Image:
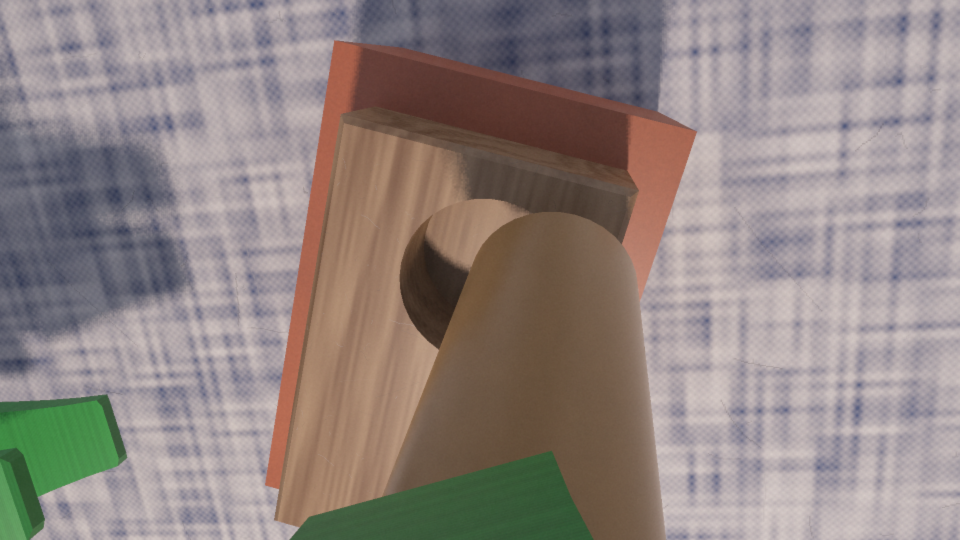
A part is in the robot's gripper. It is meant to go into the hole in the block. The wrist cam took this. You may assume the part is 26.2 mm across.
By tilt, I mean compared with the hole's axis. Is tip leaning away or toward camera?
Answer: toward

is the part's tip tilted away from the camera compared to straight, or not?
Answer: no

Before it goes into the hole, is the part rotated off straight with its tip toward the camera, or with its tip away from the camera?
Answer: It's rotated with its tip toward the camera.

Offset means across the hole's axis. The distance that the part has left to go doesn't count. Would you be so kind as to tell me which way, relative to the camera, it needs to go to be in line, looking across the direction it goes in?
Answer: Away from the camera

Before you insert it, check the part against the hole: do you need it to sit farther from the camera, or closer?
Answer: Farther

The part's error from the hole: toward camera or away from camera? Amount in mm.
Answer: Toward camera, 6.1 mm.

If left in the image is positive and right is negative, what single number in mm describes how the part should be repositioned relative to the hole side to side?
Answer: +11.0 mm

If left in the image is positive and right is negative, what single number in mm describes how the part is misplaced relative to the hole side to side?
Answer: -11.0 mm

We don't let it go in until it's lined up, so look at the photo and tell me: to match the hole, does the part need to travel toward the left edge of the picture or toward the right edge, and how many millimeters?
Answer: Toward the left edge, 11.0 mm
